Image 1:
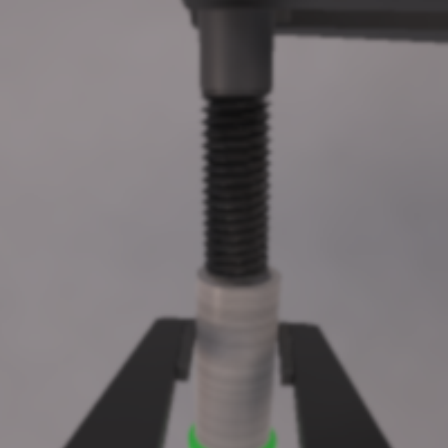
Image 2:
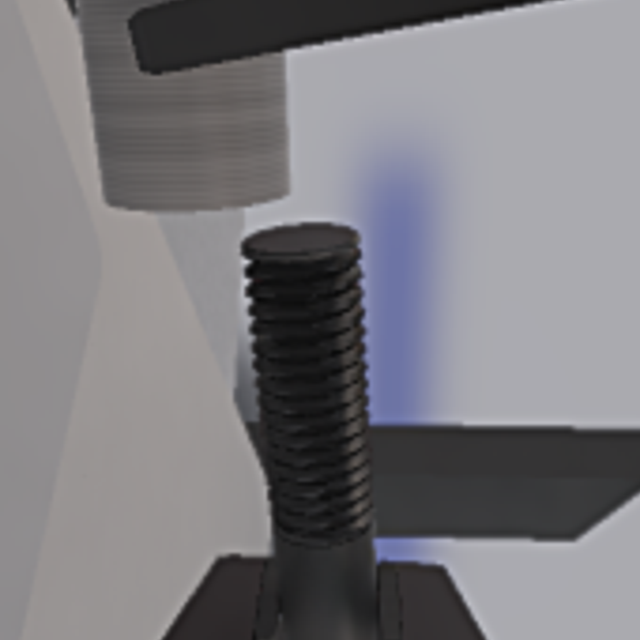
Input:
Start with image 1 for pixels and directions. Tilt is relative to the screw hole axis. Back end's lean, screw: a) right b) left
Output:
b

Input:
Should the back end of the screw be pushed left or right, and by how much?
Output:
Right, 2°

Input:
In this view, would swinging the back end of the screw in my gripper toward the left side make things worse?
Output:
Yes

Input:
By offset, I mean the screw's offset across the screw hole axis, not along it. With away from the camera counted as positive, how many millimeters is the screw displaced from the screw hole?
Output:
-9.2 mm

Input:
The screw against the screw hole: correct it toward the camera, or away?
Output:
away

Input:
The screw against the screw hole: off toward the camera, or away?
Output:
toward the camera

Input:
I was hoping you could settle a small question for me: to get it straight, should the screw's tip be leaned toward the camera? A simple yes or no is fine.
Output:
Yes
